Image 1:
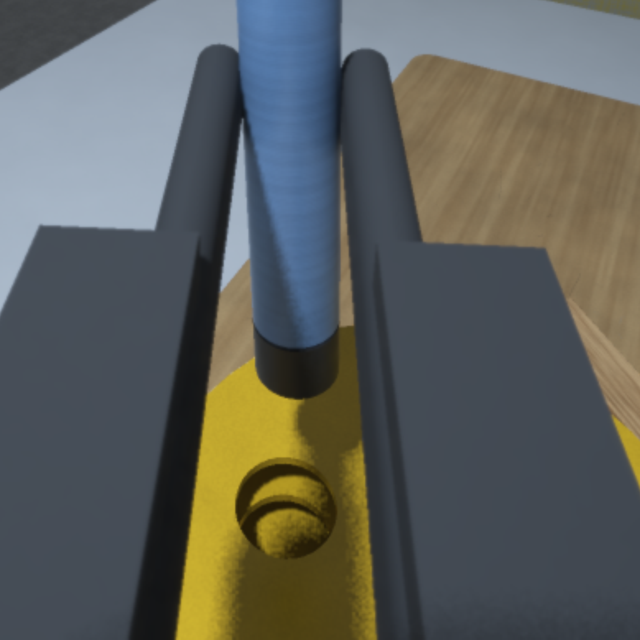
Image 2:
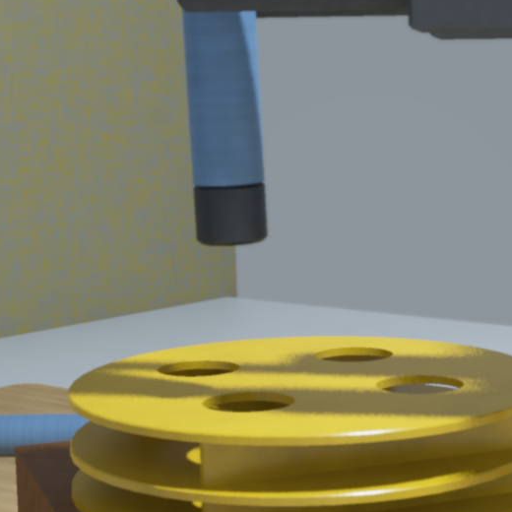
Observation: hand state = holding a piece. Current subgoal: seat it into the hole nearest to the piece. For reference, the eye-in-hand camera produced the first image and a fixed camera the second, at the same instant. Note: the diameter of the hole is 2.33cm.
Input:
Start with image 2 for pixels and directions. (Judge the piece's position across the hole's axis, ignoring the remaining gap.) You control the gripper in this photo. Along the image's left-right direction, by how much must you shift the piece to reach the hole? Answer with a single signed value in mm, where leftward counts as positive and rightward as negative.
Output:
-3.0 mm
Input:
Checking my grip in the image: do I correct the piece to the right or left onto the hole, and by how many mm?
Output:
Right, 3.0 mm
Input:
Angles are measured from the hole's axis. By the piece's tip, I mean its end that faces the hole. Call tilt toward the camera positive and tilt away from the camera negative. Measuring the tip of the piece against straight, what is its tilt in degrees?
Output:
-2°
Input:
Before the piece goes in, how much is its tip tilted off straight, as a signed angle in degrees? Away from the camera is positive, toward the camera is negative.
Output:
+2°
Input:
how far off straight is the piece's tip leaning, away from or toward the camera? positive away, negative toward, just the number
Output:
+2°
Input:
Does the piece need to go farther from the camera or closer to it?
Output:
Closer to the camera, by 2.4 mm.
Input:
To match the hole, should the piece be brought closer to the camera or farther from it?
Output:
Closer
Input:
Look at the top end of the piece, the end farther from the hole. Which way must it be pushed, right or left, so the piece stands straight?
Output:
Right
